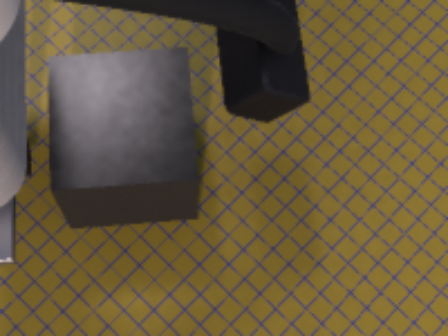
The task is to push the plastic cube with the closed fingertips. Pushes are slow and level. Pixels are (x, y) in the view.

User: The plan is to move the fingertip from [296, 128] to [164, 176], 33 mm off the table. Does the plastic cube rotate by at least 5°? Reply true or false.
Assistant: true

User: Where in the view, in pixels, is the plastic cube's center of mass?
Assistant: [126, 141]
